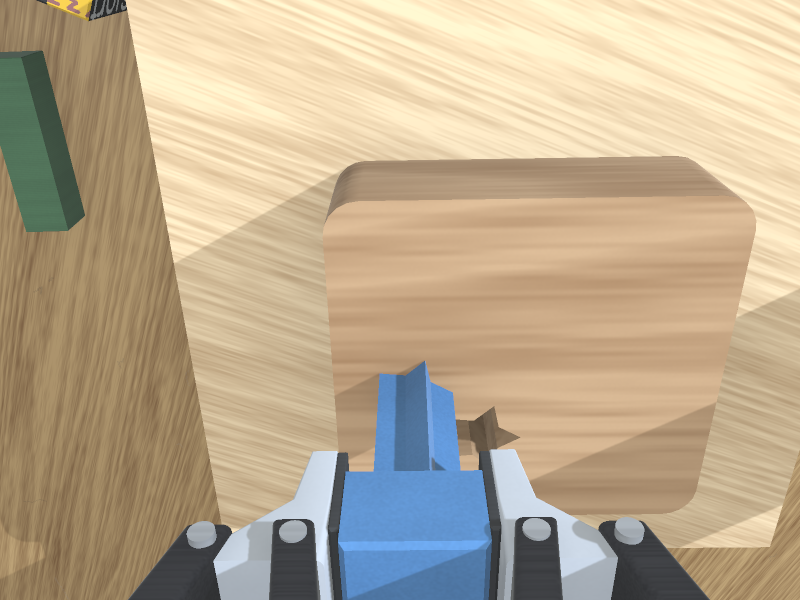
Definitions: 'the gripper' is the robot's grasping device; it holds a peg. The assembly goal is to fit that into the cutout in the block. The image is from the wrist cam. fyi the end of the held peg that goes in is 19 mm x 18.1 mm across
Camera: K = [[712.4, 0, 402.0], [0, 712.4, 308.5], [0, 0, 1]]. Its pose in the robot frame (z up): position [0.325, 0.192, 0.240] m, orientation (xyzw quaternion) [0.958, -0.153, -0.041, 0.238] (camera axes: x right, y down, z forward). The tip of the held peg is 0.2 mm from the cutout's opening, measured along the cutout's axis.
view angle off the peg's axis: 34.6°
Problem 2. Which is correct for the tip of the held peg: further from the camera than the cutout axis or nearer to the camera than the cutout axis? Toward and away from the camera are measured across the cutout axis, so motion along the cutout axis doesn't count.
nearer
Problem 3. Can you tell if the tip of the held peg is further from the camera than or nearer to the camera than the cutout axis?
nearer
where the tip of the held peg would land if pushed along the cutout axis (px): (412, 392)
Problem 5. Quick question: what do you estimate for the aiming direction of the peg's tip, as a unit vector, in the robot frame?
[0.00, 0.00, -1.00]
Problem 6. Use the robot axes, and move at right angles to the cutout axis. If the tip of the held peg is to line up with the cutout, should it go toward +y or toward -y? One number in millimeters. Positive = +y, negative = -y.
-19
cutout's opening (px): (480, 437)
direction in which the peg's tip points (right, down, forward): [0.01, -0.47, 0.88]
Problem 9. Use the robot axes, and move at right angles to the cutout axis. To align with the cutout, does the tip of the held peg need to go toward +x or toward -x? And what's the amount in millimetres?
+x, 12 mm
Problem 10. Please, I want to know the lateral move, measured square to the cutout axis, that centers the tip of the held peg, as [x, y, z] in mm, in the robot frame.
[12.2, -18.8, 0.0]
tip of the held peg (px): (412, 392)
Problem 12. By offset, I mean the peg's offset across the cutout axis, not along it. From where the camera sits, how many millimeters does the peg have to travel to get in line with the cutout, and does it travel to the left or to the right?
16 mm, to the right
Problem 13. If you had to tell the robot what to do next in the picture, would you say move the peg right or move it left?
I'd say move it right.
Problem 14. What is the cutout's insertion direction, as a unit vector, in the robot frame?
[0.00, 0.00, -1.00]
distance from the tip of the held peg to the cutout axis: 22 mm
